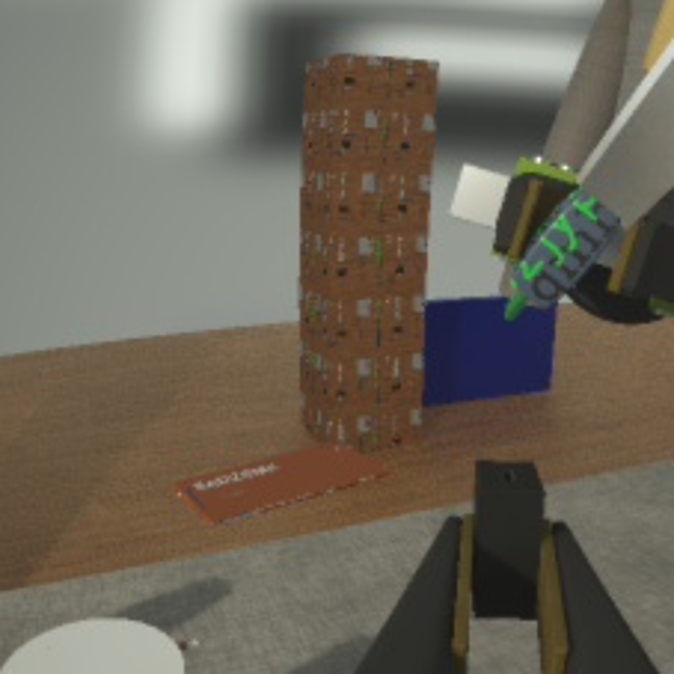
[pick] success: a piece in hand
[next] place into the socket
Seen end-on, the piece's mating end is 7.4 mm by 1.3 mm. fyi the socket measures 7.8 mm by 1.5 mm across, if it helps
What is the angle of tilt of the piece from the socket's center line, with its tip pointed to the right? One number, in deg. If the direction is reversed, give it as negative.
-34
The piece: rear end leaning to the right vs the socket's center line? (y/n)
Yes
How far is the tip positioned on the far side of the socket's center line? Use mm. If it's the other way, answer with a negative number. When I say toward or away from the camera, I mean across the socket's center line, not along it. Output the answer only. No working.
3.5
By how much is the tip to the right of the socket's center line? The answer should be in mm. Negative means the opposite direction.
-1.8
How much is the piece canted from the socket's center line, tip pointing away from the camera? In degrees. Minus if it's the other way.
11
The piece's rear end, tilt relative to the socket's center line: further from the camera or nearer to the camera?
Nearer
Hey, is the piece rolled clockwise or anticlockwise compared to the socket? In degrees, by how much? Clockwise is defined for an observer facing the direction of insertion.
Can't tell exactly from this view: probably between 19 degrees clockwise and 13 degrees anticlockwise. I'd look again from closer, or from another side.
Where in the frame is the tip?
(508, 314)
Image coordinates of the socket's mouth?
(508, 474)
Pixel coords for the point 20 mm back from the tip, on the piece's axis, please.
(582, 224)
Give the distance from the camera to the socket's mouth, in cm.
13.4 cm
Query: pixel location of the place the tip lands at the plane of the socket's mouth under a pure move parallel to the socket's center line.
(498, 468)
